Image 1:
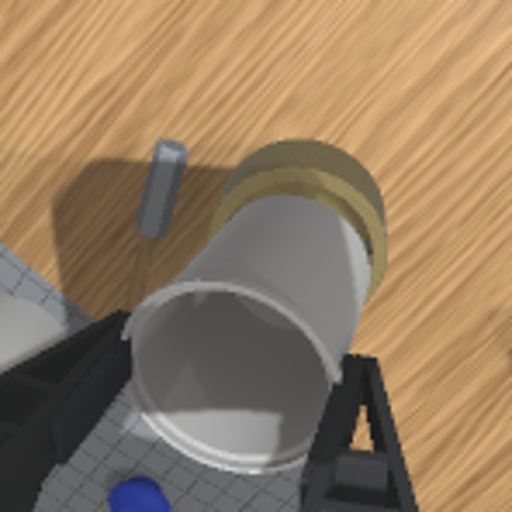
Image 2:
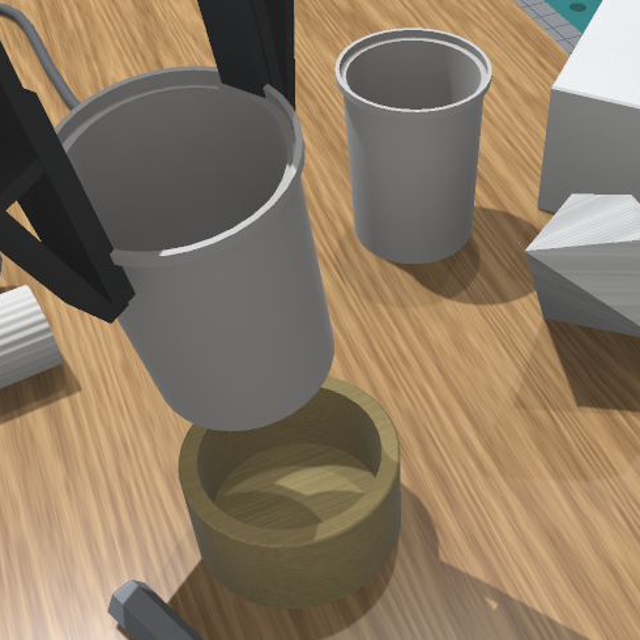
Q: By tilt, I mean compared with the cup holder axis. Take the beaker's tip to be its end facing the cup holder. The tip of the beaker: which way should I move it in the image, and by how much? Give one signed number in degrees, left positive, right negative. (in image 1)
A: 9.4°
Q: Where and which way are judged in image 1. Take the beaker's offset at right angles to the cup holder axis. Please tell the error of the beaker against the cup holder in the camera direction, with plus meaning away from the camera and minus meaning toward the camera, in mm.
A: -7.6 mm
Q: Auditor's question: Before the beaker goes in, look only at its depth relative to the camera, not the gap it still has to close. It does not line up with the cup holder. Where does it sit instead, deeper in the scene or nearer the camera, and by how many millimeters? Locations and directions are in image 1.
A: Nearer the camera, 7.6 mm
